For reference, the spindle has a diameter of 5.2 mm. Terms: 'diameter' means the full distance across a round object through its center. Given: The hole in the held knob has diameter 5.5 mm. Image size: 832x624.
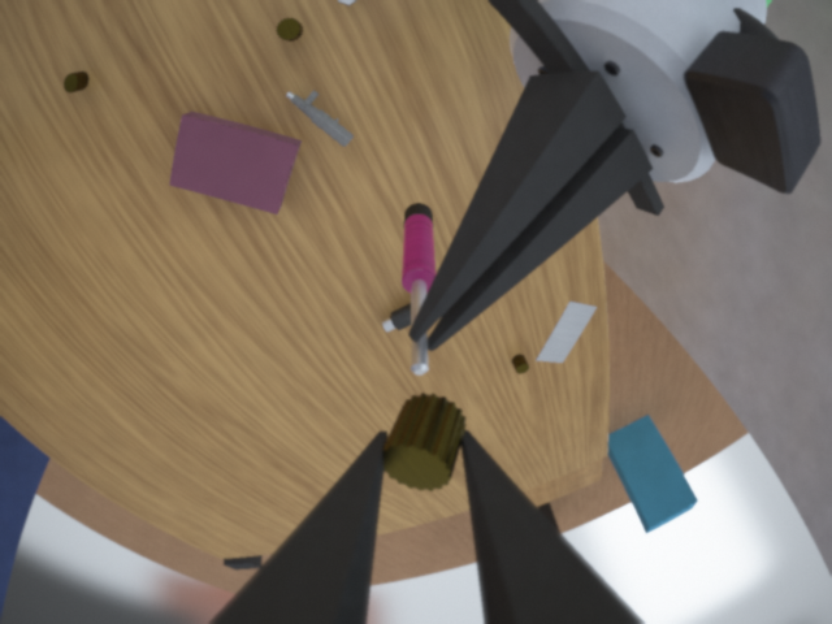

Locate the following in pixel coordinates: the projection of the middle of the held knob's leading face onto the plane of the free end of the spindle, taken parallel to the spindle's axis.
(432, 374)
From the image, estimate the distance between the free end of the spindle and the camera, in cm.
11.2 cm
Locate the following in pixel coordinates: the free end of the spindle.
(419, 372)
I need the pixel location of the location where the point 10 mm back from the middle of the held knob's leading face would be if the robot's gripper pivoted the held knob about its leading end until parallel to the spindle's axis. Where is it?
(434, 450)
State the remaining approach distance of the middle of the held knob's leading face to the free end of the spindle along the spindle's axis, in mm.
14.8 mm
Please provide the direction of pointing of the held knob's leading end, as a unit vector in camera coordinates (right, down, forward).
[0.29, -0.49, 0.82]
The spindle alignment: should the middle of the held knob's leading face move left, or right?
Left
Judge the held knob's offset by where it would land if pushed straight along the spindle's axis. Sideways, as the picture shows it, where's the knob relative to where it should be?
Too far right
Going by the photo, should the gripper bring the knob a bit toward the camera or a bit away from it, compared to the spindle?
A bit toward the camera, 1.0 mm.
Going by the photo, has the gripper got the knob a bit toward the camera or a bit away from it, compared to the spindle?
A bit away from the camera, 1.0 mm.
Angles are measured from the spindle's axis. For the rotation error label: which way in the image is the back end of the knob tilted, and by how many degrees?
Left, 16°
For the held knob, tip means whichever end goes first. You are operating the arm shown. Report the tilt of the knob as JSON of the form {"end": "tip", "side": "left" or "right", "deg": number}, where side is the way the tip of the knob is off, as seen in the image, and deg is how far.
{"end": "tip", "side": "right", "deg": 16}
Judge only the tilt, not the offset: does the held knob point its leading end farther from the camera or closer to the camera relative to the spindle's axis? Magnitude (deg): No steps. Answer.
14° farther
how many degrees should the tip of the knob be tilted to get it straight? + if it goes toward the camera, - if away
+14°
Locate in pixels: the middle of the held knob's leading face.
(433, 417)
